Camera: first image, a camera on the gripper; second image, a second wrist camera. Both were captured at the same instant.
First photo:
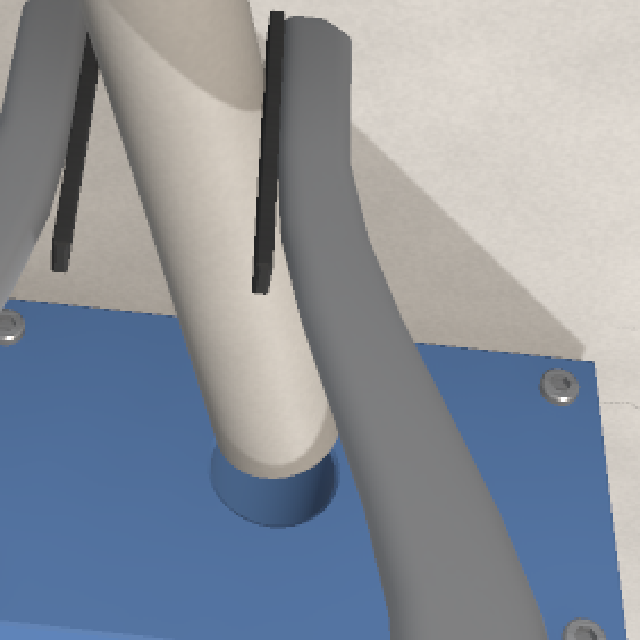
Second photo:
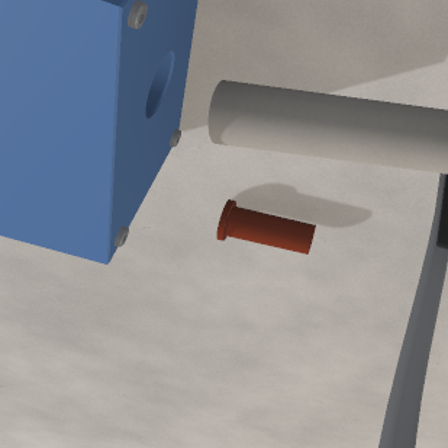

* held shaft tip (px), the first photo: (277, 422)
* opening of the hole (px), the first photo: (273, 466)
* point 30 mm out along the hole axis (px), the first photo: (302, 326)
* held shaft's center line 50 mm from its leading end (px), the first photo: (200, 135)
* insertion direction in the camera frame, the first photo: [-0.07, 0.71, 0.70]
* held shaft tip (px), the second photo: (219, 111)
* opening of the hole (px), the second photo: (160, 84)
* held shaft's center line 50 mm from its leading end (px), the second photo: (429, 139)
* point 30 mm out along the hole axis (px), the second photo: (284, 125)
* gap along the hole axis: 0.0151 m
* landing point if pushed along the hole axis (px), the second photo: (155, 90)
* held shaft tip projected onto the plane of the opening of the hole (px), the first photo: (263, 489)
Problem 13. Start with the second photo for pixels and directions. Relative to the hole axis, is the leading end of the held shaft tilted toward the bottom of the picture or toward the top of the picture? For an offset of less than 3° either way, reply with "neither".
down
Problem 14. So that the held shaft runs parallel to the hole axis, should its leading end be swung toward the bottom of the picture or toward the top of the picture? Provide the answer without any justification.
up
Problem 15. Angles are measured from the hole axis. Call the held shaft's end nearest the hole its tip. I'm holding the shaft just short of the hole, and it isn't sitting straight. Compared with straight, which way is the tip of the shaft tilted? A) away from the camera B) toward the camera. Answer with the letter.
A
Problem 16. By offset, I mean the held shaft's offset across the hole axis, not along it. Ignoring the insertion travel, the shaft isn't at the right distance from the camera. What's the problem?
It's too close to the camera.
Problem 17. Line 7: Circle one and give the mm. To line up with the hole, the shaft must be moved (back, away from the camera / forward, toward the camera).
Back, away from the camera, 3.0 mm
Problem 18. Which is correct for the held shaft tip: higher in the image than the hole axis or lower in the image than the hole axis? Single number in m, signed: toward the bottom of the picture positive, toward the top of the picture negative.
0.0017
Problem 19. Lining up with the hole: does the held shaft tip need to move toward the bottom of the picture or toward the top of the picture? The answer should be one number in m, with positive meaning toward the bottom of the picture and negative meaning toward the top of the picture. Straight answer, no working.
-0.0017
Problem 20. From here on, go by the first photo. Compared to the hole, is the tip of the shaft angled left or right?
Right.
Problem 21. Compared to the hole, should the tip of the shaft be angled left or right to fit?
Left.
